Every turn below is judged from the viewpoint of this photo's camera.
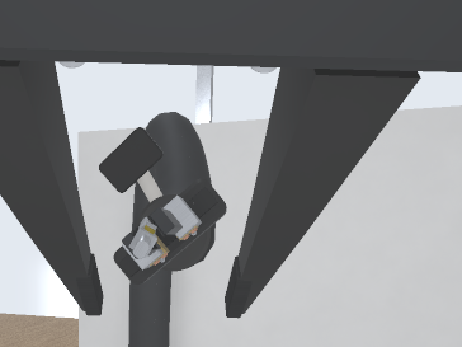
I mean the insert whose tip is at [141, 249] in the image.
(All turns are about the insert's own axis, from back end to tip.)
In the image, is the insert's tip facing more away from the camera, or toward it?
toward
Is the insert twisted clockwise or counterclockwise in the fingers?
counterclockwise
